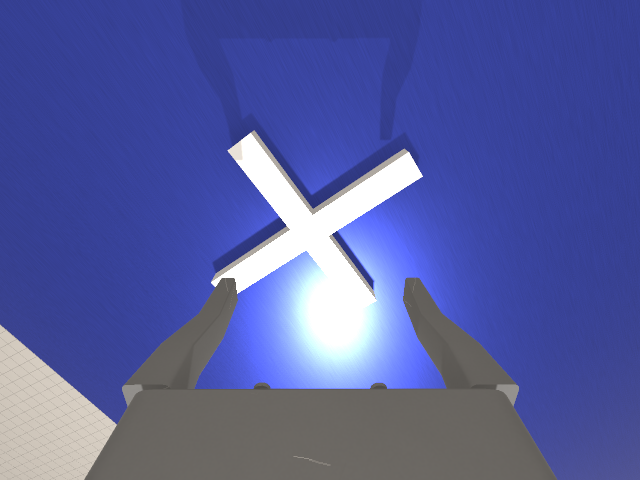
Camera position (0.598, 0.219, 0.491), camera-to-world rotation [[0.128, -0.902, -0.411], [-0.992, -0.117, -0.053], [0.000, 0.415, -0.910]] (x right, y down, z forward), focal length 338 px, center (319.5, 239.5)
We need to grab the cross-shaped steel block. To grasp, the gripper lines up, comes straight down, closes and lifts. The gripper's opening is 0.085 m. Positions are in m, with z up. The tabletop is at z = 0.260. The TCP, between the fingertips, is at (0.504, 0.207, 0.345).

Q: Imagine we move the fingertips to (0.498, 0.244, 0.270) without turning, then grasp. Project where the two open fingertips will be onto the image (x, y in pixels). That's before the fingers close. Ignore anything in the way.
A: (208, 233) and (327, 233)

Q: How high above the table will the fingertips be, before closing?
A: 0.010 m

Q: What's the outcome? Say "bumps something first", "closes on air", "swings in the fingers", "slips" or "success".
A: bumps something first

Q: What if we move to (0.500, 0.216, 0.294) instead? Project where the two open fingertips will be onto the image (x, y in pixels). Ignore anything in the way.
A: (240, 251) and (371, 251)

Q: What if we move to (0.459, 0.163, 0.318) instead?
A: (313, 334) and (445, 334)

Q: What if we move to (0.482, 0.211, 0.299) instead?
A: (245, 279) and (374, 279)

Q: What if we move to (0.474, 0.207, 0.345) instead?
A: (235, 336) and (391, 336)

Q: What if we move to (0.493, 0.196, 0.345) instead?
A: (257, 311) and (419, 311)

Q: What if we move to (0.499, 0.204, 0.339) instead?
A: (245, 293) and (405, 293)

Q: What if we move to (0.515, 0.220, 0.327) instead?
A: (220, 253) and (377, 252)
